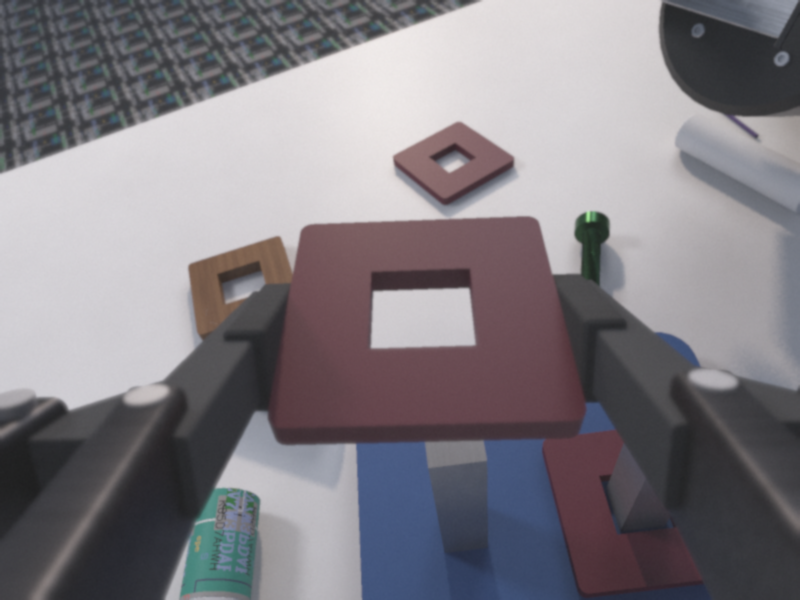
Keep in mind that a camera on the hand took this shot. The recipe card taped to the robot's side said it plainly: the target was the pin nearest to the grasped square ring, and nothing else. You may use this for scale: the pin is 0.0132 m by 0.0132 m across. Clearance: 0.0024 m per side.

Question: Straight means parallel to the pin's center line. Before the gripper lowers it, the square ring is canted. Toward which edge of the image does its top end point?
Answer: Right
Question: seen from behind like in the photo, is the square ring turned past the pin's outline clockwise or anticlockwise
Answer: clockwise
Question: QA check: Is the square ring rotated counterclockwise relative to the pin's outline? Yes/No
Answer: No
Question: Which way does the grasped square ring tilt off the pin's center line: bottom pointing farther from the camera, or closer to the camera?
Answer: Closer
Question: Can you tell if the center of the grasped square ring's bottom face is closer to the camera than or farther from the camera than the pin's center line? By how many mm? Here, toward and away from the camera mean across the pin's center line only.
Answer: Farther, 1.0 mm
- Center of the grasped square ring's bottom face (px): (422, 325)
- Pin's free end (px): (453, 437)
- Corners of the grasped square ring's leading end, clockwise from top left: (305, 243), (534, 235), (583, 439), (272, 446)
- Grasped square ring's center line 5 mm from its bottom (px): (421, 306)
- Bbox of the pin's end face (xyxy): [421, 408, 487, 468]
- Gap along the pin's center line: 41.9 mm
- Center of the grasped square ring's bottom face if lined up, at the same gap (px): (442, 328)
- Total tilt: 6°
